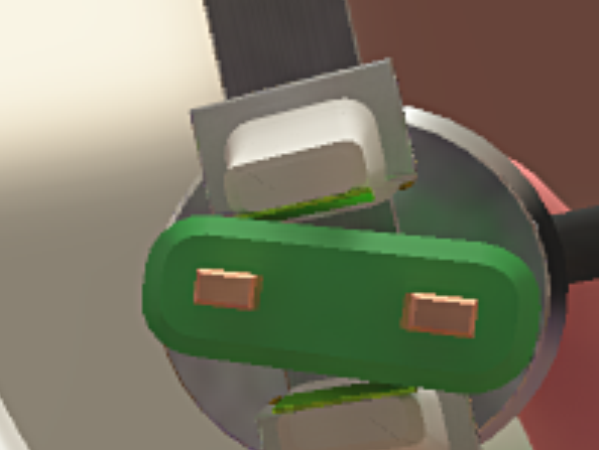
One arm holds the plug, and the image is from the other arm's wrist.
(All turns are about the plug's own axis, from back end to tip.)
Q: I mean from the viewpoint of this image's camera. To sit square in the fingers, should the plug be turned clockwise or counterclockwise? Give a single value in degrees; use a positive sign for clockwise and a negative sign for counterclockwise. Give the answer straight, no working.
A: -19
